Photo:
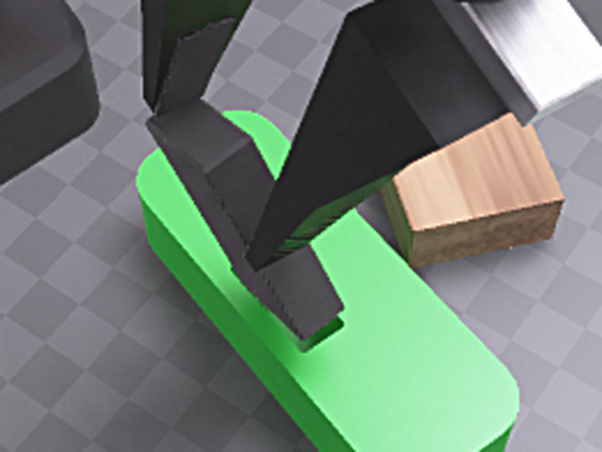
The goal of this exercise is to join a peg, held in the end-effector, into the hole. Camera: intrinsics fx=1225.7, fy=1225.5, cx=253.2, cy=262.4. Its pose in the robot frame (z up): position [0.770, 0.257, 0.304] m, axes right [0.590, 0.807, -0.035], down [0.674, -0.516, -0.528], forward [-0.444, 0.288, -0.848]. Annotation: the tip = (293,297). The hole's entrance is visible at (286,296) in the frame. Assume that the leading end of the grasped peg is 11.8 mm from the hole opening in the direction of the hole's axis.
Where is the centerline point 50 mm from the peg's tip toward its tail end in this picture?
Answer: (208,151)

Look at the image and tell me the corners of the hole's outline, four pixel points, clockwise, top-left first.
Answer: (228,267), (271,240), (346,325), (303,354)

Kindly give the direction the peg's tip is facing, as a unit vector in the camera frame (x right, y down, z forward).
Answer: [0.40, 0.68, 0.61]

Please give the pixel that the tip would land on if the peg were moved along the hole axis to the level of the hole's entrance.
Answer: (294,320)

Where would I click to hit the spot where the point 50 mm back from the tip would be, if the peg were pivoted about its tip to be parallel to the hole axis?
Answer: (292,181)

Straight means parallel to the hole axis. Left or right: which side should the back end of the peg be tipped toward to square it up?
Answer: Right

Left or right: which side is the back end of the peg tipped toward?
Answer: Left

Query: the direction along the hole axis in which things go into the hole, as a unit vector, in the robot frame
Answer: [0.00, 0.00, -1.00]

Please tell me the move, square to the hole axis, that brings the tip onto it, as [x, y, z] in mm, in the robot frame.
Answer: [-7.1, 2.9, 0.0]

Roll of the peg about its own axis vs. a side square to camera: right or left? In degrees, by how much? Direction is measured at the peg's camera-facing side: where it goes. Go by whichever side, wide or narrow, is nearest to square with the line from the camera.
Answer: Right, 11°

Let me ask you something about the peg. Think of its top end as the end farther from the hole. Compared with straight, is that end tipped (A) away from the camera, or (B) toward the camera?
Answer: A

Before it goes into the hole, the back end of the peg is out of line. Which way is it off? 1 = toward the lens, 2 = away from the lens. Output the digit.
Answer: 2

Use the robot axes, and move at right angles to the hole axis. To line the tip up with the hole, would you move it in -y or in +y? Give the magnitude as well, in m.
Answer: +y, 0.003 m

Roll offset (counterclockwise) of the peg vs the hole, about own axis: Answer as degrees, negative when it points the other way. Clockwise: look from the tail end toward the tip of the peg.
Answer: -2

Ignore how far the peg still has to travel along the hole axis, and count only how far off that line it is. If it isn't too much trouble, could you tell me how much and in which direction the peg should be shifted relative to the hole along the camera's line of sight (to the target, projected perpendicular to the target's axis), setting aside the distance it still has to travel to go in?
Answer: 7 mm away from the camera

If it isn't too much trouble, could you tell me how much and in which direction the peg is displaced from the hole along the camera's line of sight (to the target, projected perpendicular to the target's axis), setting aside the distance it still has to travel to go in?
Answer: 7 mm toward the camera

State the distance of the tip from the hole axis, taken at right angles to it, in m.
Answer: 0.008 m
